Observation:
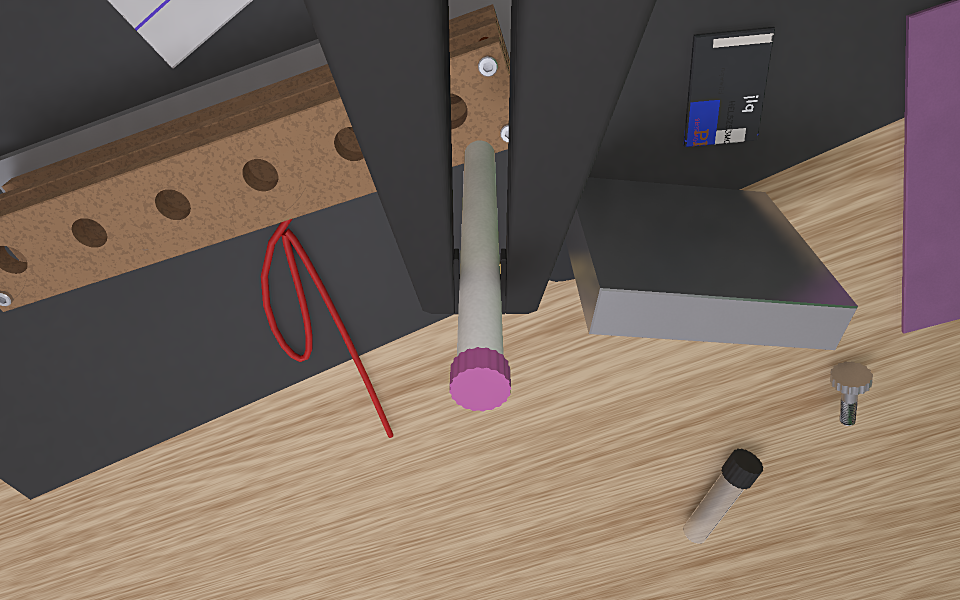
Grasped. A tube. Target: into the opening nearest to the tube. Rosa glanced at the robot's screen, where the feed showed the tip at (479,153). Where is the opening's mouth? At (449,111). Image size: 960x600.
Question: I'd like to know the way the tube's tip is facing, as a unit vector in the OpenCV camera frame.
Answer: [0.00, -0.61, 0.79]
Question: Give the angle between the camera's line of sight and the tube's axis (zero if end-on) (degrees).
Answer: 25 degrees
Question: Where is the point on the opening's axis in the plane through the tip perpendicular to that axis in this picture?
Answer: (447,144)
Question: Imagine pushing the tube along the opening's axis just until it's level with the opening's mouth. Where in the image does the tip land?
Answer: (477,119)
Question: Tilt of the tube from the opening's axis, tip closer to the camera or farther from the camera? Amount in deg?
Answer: closer, 2 degrees
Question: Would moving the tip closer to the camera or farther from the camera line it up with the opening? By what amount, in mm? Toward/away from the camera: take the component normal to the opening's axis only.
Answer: closer, 3 mm
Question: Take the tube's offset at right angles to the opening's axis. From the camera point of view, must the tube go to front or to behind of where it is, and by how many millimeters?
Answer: To front, 3 mm
